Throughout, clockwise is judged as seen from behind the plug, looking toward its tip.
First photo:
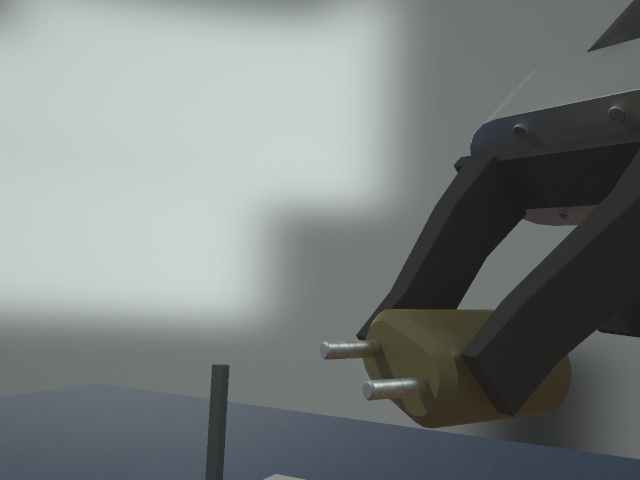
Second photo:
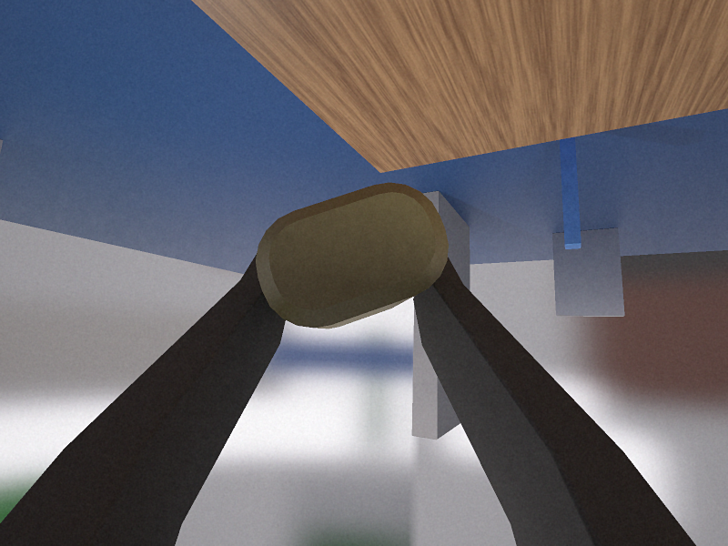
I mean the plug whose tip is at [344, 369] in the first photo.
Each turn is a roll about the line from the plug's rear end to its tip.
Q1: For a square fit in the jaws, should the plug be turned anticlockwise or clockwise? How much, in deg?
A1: 20° clockwise
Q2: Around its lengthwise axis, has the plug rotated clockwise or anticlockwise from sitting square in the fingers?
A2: anticlockwise
